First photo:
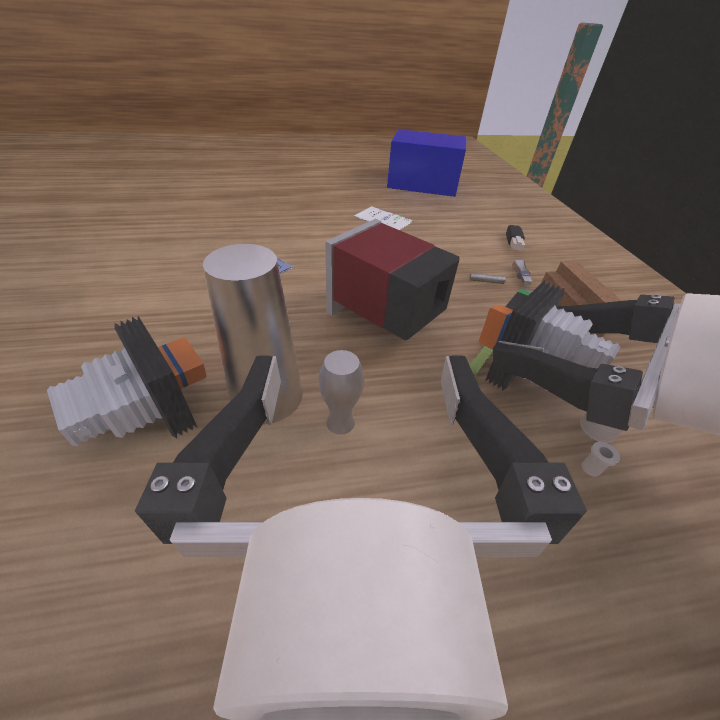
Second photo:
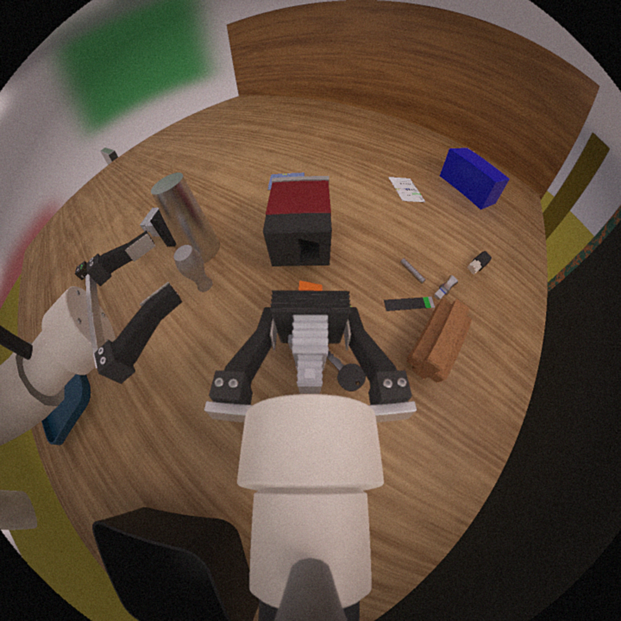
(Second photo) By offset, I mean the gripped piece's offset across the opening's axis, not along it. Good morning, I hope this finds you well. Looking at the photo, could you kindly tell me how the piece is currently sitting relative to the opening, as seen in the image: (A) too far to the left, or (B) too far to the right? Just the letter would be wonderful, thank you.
B
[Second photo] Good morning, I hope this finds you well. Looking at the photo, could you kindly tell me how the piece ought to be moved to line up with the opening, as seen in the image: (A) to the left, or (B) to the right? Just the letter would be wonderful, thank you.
A
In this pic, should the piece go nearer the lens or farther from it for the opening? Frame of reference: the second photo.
Nearer
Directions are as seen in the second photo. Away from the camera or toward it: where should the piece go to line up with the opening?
Toward it
